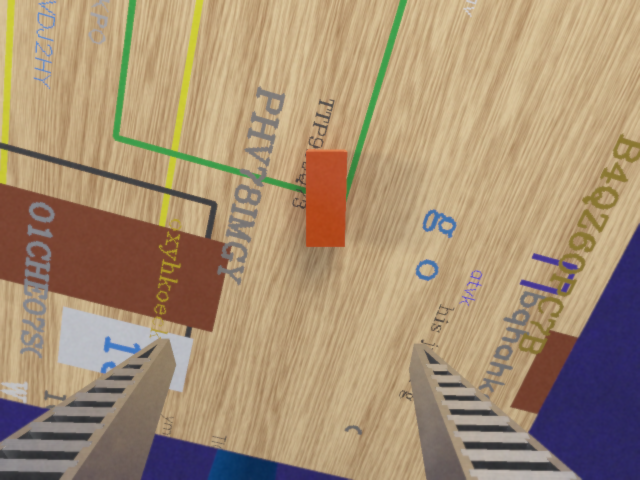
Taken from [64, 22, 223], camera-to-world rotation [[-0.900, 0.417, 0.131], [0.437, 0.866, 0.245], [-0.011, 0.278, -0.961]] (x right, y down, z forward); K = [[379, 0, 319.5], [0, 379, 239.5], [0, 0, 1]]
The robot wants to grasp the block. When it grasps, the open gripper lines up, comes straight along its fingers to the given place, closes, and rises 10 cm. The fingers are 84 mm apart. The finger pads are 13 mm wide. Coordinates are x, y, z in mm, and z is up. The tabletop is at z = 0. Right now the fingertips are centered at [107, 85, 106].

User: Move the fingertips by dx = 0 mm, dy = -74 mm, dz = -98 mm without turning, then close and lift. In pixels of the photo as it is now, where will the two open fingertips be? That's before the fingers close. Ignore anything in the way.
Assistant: [170, 145] and [321, 148]

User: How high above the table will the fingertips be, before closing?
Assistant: 8 mm

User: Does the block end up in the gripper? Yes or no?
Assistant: No

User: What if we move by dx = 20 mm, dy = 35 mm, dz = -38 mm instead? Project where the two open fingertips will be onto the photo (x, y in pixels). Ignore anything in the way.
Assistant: [206, 380] and [383, 384]

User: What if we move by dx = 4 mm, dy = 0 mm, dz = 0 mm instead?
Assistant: [163, 357] and [400, 362]
